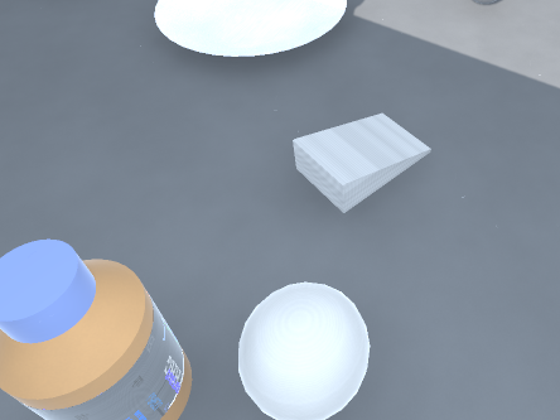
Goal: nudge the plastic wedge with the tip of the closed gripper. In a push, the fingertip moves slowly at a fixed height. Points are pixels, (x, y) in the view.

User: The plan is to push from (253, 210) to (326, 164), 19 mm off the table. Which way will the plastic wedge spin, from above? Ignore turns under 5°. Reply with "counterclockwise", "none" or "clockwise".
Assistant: none
